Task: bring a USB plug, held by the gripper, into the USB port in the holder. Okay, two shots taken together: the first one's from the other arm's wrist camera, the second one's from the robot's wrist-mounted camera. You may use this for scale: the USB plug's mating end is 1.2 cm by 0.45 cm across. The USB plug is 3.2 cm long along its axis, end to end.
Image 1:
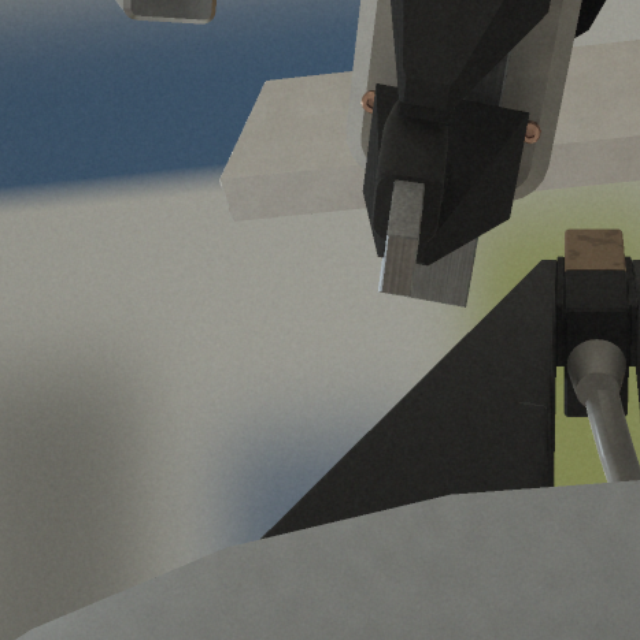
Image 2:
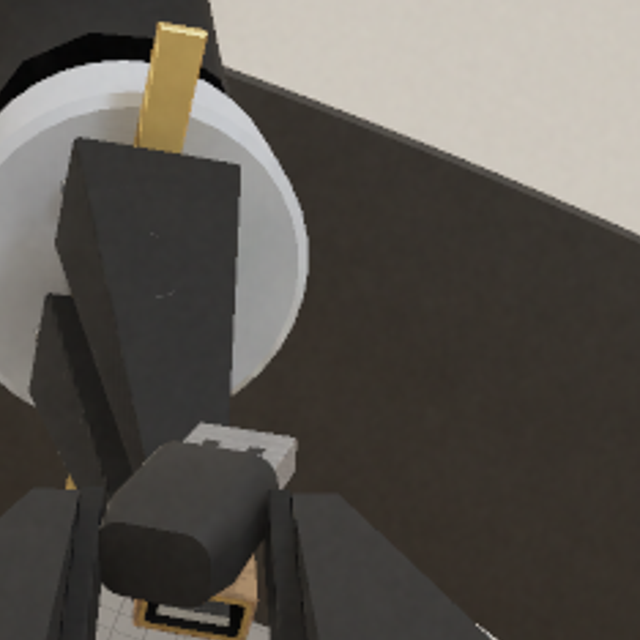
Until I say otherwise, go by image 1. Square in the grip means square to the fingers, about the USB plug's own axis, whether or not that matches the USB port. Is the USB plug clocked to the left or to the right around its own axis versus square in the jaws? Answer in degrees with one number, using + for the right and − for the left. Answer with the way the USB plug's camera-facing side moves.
-0.7
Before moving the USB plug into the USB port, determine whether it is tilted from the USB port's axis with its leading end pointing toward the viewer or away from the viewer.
away
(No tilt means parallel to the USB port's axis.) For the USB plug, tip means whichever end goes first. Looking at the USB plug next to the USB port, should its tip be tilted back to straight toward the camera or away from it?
Its tip should be tilted back toward the camera.
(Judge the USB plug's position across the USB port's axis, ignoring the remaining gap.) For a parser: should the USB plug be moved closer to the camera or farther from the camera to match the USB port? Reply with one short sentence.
It should be moved closer to the camera.
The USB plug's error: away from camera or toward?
Away from the camera.
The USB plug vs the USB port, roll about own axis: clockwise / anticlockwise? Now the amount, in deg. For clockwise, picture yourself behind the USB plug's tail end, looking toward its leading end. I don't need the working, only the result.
11.0° anticlockwise
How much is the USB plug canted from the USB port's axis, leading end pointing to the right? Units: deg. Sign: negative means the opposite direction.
3.1
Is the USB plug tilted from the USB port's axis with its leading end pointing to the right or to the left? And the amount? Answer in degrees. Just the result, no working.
3.1° right
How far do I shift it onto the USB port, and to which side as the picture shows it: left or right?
27.3 mm to the right
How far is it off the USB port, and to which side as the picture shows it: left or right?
27.3 mm to the left
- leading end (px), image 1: (399, 267)
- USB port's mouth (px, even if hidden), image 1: (593, 278)
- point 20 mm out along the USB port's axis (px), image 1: (590, 221)
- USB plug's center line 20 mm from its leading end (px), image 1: (410, 175)
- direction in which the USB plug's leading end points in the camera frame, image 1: [0.01, 0.73, -0.68]
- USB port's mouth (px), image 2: (194, 613)
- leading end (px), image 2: (247, 446)
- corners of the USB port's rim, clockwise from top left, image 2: (150, 589), (246, 606), (237, 638), (143, 621)
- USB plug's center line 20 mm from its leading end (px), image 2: (191, 516)
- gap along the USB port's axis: 4.6 mm
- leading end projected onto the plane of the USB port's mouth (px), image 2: (245, 429)
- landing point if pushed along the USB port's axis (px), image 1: (394, 281)
